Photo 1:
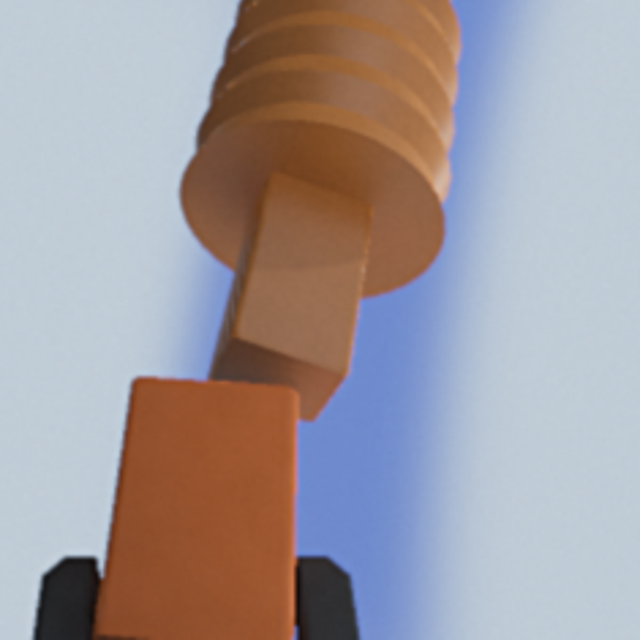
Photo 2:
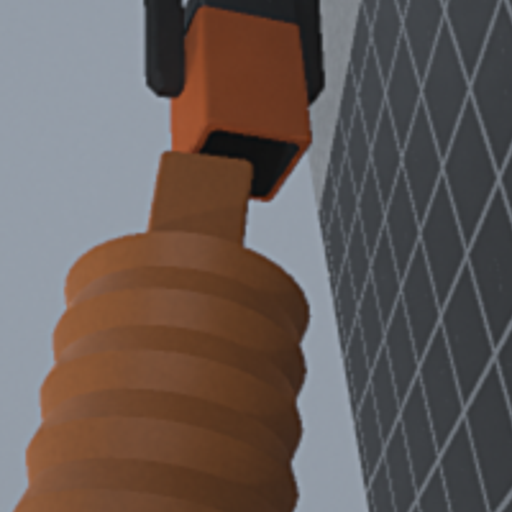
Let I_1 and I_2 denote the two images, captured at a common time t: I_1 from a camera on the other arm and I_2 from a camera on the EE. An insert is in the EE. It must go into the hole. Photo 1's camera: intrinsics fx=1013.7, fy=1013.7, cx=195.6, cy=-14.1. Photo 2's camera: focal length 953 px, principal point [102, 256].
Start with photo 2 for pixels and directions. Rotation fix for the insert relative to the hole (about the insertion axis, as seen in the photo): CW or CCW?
CW

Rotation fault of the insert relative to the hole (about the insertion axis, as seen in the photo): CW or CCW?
CCW

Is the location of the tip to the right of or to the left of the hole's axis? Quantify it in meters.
0.0050 m left

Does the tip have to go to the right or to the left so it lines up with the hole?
right
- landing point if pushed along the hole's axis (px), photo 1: [272, 422]
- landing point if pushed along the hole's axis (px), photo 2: [202, 158]

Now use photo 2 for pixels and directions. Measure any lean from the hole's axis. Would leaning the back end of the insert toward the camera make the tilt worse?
Yes

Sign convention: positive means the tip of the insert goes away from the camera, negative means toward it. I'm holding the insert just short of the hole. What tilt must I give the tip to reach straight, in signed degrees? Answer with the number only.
-3
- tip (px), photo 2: [203, 182]

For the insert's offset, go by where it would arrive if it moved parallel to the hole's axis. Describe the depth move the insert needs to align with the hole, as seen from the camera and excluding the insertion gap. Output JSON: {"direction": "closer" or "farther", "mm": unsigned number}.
{"direction": "farther", "mm": 2.0}

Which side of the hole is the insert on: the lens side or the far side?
the lens side
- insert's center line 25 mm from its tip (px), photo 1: [315, 178]

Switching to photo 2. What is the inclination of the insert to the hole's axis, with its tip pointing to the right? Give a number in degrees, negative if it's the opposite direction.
+9

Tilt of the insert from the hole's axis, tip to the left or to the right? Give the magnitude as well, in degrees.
9° right
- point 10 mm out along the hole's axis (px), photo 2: [244, 227]
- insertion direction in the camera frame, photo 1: [-0.09, 0.66, -0.74]
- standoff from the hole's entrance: 0.0039 m
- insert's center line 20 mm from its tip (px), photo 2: [184, 313]
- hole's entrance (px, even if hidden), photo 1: [215, 417]
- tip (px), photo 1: [273, 381]
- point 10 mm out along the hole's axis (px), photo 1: [222, 320]
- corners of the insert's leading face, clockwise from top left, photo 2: [163, 149], [251, 161], [240, 213], [159, 202]
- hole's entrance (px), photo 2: [240, 165]
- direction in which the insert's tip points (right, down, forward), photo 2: [0.17, -0.82, 0.54]
